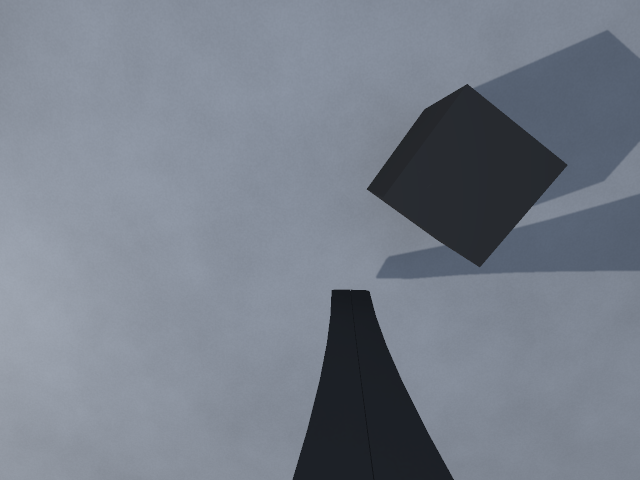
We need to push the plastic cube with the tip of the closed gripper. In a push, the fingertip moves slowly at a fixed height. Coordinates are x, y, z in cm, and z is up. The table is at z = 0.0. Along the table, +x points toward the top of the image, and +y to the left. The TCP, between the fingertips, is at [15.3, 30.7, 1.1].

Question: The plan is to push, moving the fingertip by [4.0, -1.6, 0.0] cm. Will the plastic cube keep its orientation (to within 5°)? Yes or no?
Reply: No
